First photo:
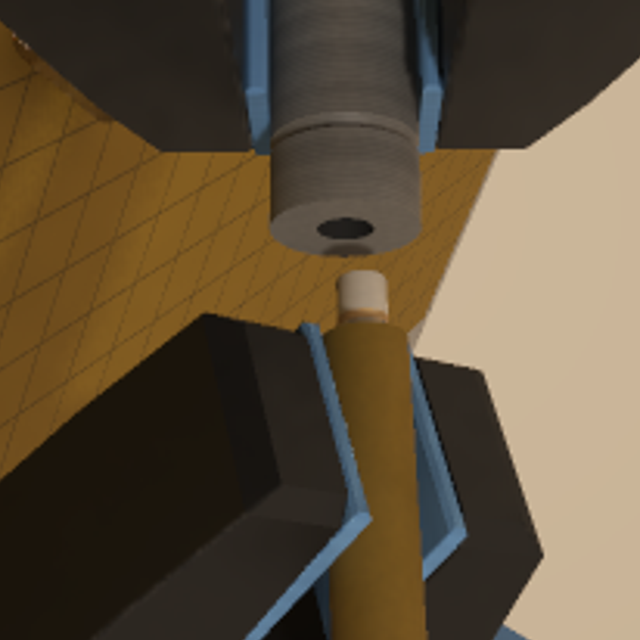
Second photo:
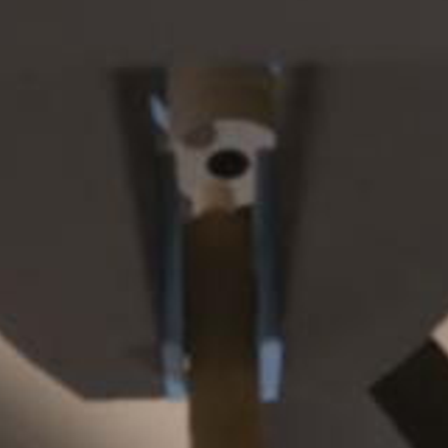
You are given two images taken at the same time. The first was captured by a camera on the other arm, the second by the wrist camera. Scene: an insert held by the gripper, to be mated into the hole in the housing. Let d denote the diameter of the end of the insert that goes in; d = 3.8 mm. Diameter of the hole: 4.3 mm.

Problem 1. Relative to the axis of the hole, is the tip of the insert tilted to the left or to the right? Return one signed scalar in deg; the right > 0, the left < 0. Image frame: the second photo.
-1

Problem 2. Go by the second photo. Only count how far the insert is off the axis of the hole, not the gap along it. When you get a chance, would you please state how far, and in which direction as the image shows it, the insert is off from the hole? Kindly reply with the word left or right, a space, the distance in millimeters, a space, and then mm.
left 1.4 mm

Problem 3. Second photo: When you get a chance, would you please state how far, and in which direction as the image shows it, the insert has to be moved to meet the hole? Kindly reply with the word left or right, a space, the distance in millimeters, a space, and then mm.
right 1.4 mm

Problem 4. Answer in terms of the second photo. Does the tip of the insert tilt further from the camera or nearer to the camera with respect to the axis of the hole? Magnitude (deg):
nearer, 4 degrees

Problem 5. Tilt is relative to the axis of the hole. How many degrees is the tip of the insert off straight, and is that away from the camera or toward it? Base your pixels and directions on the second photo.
4°, toward the camera
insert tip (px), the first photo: (361, 279)
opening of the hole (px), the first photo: (345, 229)
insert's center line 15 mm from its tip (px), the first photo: (370, 468)
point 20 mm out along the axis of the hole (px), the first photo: (348, 486)
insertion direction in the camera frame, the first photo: [-0.01, -0.92, 0.39]
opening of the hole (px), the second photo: (228, 164)
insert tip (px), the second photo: (214, 192)
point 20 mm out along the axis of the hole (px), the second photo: (234, 324)
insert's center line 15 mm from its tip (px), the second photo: (220, 321)
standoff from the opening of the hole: 3.8 mm
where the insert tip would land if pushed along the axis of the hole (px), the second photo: (213, 163)
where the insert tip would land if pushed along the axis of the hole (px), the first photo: (360, 233)
